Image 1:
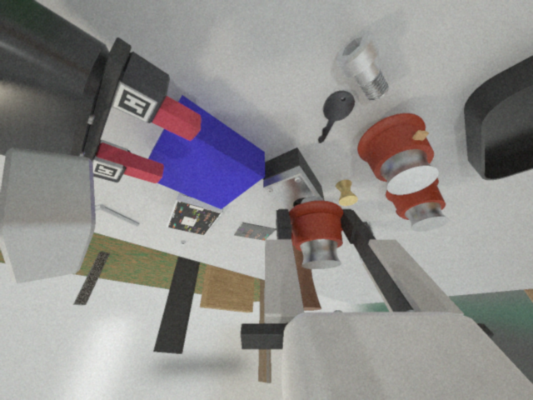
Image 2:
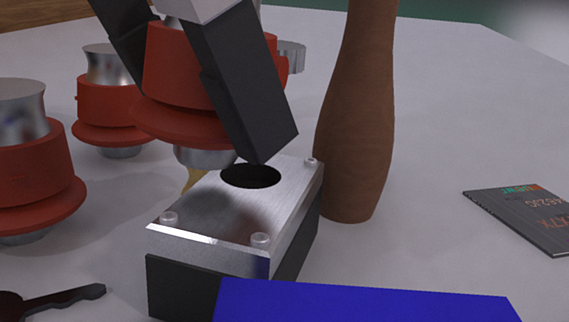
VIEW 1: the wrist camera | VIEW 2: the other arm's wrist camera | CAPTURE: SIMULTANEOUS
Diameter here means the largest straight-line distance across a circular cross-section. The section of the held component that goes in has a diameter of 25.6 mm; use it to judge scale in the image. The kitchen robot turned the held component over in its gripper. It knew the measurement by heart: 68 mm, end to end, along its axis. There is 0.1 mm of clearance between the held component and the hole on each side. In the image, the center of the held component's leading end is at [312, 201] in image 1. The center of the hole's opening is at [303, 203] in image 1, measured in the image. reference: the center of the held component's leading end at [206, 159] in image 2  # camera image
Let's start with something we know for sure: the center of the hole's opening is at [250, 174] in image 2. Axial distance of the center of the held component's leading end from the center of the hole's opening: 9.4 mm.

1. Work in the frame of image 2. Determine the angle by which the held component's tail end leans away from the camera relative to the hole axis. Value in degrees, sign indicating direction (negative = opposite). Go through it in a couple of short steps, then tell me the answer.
Leading end at [206, 159]
20 mm back along its center line: [209, 110]
If it were straight, that would be at [206, 110]
The difference has a component of 0.7 px away from the camera
At about 0.83 px/mm, that's 0.7 / 0.83 = 0.8 mm
Its tail end leans asin(0.8 / 20) = 2° that way, so its leading end points toward the camera
So: 2

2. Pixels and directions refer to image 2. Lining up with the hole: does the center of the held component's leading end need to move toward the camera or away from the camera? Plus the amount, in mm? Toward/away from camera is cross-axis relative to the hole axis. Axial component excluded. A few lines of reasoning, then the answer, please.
Image 2: leading end at [206, 159], hole at [250, 174]
Image 1: leading end at [312, 201], hole at [303, 203]
Let g be the gap along the axis, d the offset away from image 2's camera, and s the offset to the right in image 2
s ≈ -18.1 mm
In image 2 it looks 5.3 mm out along the axis: 0.9 g + 0.43 d + 0.02 s = 5.3
In image 1 it looks 9.3 mm across the axis (right is positive): 0.67 d - 0.75 s = 9.3
Solving: g = 9.3 mm, d = -6.4 mm
So: Away, 6.4 mm

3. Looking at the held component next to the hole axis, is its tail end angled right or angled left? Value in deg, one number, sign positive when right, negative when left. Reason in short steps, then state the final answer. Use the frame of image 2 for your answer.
Leading end at [206, 159]
20 mm back along its center line: [209, 110]
If it were straight, that would be at [206, 110]
The difference has a component of 2.8 px right
At about 2.7 px/mm, that's 2.8 / 2.7 = 1.0 mm
Its tail end leans asin(1.0 / 20) = 3° that way, so its leading end points left
So: 3
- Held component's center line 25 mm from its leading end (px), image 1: [315, 222]
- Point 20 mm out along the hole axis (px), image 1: [305, 218]
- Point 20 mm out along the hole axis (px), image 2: [253, 129]
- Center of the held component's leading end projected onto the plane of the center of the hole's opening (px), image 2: [206, 180]
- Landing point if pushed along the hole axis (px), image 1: [311, 194]
